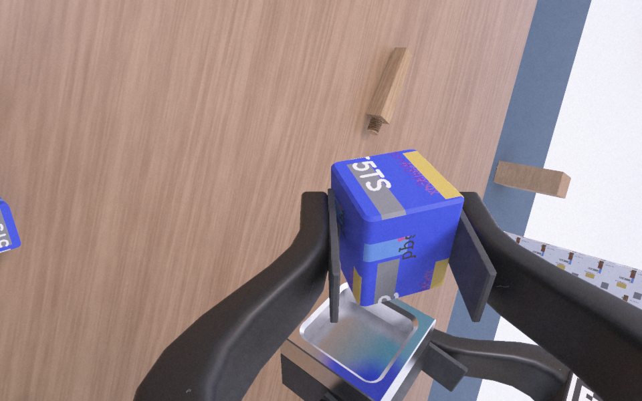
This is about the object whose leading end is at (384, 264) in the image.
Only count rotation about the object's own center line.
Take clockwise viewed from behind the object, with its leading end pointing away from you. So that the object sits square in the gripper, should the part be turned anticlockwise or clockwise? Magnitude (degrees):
17° clockwise
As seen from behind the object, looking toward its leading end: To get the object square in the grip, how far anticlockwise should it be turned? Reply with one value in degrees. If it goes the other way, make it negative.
-17
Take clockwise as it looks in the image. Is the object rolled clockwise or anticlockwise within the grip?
Anticlockwise
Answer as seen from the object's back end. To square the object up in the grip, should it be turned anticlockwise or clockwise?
Clockwise
